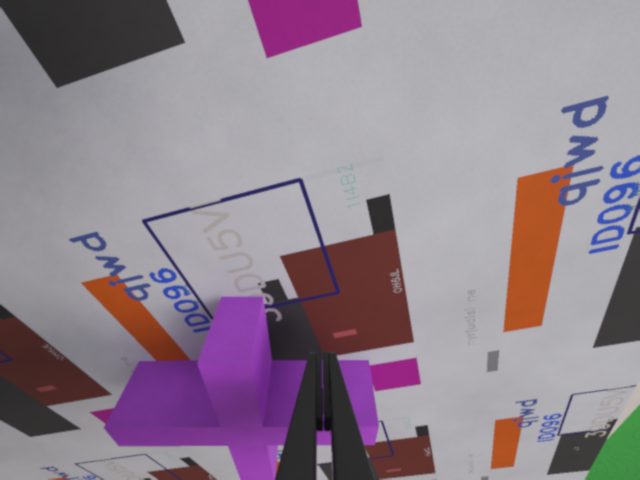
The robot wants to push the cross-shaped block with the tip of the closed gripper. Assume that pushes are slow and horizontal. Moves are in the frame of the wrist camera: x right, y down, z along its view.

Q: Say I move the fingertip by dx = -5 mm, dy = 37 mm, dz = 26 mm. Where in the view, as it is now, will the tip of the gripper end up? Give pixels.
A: [310, 418]

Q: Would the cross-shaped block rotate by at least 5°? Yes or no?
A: Yes
